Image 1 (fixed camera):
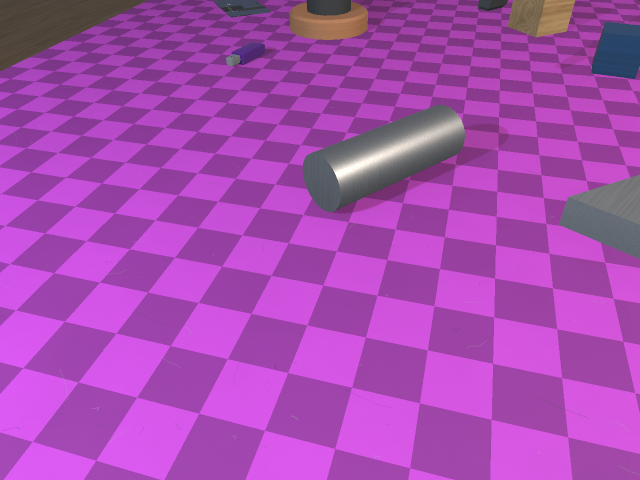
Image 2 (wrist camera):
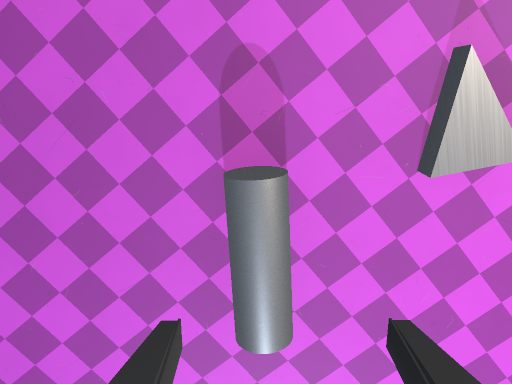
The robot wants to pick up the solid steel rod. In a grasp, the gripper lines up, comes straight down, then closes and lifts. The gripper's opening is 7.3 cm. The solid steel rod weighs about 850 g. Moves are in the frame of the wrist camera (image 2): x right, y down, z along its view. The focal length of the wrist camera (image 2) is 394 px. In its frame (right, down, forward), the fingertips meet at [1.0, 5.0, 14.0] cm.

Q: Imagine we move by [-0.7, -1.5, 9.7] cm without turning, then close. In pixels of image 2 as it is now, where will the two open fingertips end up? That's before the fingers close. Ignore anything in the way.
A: [200, 250] and [321, 250]

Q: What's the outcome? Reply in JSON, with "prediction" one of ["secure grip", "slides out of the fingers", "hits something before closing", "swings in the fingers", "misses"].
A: {"prediction": "secure grip"}

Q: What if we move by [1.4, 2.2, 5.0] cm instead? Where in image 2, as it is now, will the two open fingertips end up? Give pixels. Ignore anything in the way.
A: [229, 341] and [381, 341]

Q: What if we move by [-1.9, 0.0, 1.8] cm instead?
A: [142, 317] and [324, 316]

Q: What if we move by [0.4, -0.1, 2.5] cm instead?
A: [202, 309] and [376, 309]

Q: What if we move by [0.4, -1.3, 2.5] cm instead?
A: [202, 279] and [377, 279]

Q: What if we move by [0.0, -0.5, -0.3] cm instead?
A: [180, 322] and [390, 322]

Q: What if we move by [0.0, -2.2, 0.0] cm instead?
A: [181, 271] and [387, 271]

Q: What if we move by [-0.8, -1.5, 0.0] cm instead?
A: [159, 290] and [365, 290]

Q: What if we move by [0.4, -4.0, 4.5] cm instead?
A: [208, 214] and [364, 214]
